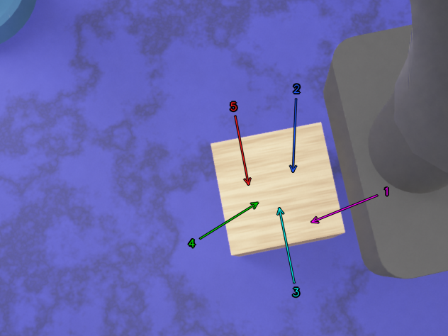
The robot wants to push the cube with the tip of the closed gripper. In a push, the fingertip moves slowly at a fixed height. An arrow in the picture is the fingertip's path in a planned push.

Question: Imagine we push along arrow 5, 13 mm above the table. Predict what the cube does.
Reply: It slides, and turns counterclockwise by about 10° (seen from above).
